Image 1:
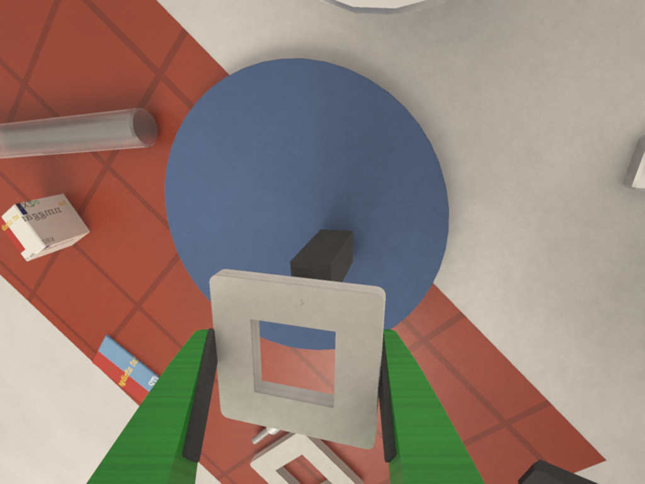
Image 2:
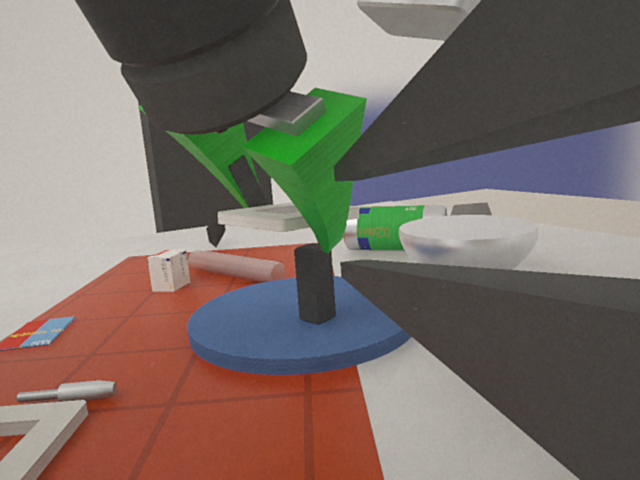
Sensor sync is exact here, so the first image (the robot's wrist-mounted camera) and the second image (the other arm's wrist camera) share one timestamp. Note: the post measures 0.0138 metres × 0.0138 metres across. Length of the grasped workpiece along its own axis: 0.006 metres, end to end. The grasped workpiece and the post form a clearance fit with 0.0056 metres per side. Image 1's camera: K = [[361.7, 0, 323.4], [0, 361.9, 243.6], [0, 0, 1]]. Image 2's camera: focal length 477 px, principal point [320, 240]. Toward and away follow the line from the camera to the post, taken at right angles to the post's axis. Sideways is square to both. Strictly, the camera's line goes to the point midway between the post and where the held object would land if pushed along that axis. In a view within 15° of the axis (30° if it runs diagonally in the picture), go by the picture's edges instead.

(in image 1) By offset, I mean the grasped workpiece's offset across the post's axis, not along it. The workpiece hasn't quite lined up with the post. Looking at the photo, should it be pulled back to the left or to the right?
It should be pulled back to the left.

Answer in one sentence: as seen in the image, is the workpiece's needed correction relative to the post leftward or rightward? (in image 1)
Its needed correction is leftward.

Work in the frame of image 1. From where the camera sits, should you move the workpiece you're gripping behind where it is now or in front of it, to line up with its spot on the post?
In front

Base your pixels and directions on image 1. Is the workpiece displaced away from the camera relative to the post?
Yes

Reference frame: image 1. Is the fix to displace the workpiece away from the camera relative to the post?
No

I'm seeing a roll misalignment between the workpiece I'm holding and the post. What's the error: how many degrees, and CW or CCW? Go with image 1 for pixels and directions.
2° CW

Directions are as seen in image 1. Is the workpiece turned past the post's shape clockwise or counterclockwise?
clockwise

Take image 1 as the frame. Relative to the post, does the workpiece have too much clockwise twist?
Yes.

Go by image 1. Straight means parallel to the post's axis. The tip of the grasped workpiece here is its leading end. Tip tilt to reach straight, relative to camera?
2° toward the camera.
